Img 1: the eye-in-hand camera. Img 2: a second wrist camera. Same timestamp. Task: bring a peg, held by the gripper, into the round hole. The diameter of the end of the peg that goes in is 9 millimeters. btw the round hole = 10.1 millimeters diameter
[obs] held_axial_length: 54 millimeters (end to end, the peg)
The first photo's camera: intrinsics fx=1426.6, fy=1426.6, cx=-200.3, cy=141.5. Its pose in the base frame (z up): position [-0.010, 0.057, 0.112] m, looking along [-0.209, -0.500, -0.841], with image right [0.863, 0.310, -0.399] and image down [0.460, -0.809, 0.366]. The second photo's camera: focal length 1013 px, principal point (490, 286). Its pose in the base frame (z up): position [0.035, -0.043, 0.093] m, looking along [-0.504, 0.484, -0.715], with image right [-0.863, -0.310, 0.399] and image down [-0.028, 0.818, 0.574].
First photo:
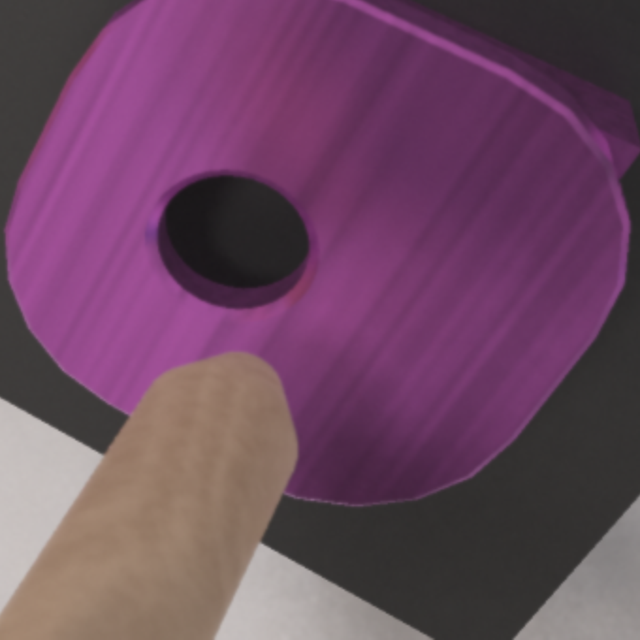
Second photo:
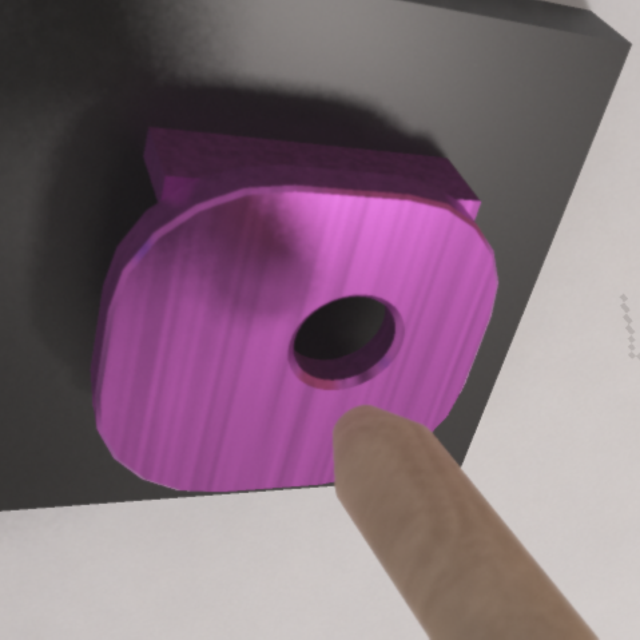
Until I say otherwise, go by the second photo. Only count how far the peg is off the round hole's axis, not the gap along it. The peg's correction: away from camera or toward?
Away from the camera.
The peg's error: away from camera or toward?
Toward the camera.
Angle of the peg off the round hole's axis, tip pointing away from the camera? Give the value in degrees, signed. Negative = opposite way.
0.7
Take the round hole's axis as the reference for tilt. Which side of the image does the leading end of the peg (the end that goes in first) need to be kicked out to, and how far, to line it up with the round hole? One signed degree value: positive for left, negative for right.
-8.5°
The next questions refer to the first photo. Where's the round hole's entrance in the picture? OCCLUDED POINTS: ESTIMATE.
(230, 247)
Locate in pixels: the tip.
(244, 384)
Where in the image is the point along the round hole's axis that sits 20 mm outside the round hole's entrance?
(178, 400)
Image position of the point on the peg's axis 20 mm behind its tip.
(128, 590)
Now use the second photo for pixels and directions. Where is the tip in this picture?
(357, 427)
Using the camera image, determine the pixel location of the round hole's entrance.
(347, 343)
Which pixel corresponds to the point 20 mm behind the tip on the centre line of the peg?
(482, 597)
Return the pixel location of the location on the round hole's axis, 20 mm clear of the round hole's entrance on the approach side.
(421, 496)
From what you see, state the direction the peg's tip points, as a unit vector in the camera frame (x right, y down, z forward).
[-0.52, -0.50, 0.69]
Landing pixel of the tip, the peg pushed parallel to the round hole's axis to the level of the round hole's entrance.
(314, 332)
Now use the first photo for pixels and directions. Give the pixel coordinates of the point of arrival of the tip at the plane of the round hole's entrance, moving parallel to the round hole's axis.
(270, 287)
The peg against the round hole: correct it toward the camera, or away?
toward the camera
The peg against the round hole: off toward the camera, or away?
away
